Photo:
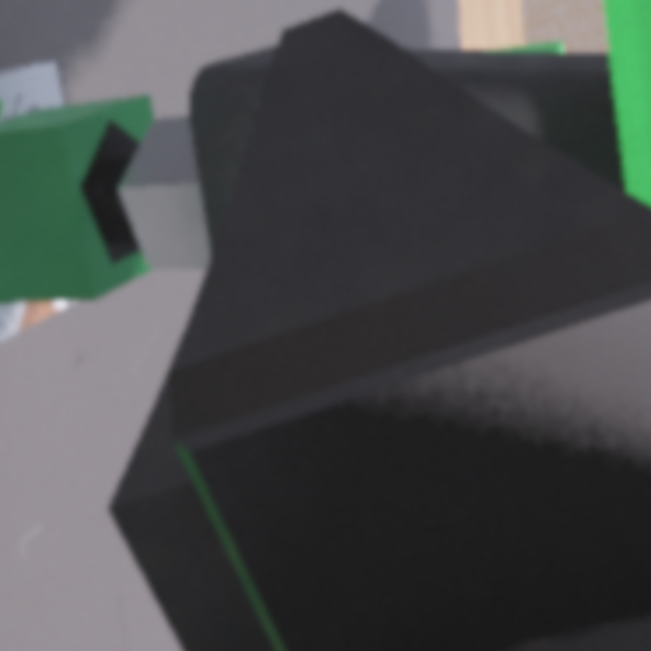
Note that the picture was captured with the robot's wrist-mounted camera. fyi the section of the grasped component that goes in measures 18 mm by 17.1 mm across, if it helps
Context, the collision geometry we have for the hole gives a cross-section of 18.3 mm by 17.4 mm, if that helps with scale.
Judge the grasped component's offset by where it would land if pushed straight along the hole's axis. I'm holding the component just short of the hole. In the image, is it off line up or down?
down
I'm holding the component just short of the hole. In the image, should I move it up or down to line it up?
up
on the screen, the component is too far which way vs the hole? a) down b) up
a
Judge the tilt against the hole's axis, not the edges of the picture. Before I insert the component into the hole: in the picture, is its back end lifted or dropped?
Dropped
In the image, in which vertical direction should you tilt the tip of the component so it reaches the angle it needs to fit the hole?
Down
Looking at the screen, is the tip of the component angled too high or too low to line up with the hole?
Too high
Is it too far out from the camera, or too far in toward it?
Too far in toward the camera, 3.8 mm.
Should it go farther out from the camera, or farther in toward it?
Farther out from the camera, 3.8 mm.
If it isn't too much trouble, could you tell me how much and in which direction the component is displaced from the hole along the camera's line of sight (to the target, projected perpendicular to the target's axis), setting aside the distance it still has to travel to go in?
3.8 mm toward the camera
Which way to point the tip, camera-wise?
Toward the camera.
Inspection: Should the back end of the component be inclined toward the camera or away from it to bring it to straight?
The back end should be inclined 2.5° away from the camera.
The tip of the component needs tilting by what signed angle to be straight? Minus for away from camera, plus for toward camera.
+2.5°
